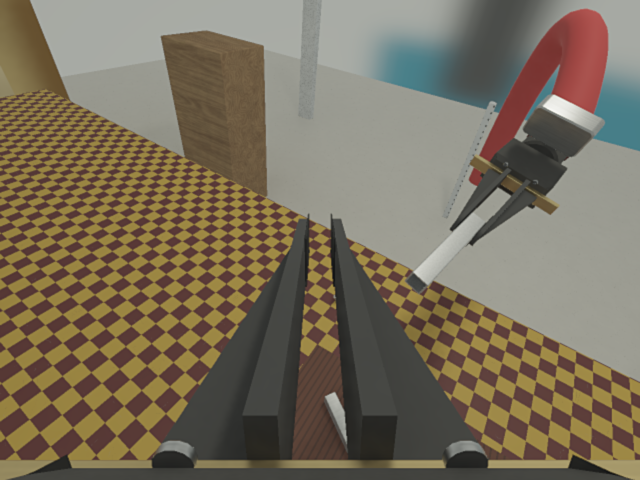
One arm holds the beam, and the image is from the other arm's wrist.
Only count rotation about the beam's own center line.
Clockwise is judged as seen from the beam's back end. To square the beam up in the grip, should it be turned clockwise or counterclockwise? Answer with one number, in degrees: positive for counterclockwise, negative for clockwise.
-5
